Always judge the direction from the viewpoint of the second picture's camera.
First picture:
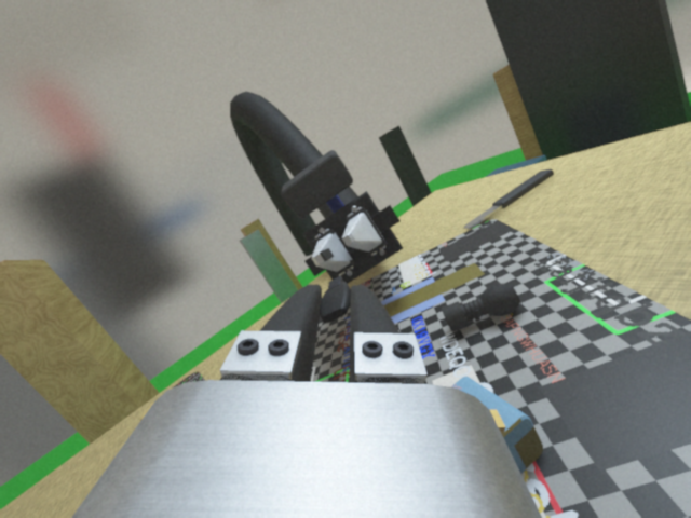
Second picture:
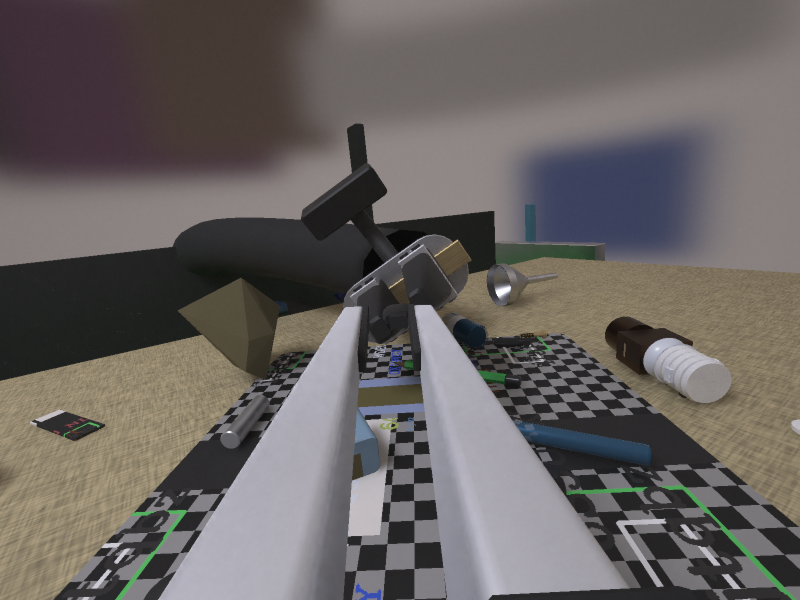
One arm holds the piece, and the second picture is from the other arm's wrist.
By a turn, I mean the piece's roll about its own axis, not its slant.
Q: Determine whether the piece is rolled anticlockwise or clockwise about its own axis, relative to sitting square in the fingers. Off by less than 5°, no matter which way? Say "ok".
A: Clockwise

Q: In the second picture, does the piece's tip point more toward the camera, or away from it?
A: Toward

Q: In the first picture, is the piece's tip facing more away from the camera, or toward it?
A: Away
